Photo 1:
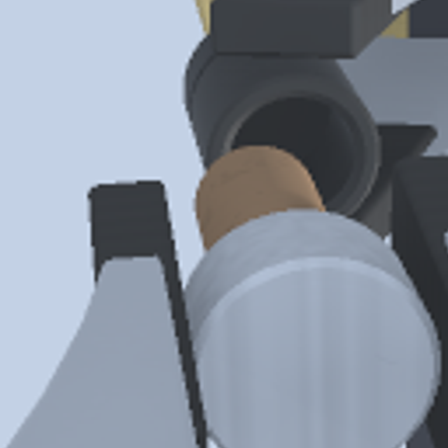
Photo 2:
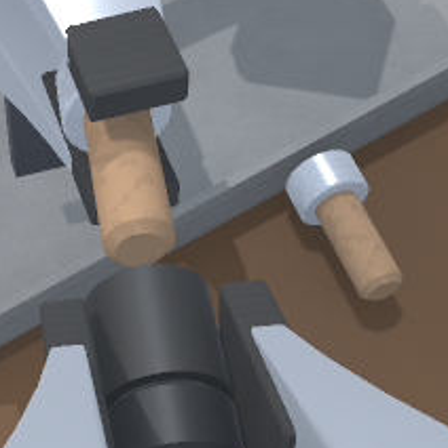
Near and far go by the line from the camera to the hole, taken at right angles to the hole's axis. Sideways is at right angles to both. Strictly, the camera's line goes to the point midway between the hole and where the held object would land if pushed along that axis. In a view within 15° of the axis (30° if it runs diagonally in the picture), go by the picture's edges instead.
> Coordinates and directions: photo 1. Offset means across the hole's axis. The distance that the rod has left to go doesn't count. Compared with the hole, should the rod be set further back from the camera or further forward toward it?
Further back
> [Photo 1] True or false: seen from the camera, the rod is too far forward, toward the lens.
True
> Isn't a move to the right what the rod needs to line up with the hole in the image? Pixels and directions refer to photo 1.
Yes
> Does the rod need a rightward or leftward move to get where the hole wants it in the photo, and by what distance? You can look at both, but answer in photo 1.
Rightward, 4 mm
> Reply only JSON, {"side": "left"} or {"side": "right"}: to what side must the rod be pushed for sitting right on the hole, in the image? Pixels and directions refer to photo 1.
{"side": "right"}
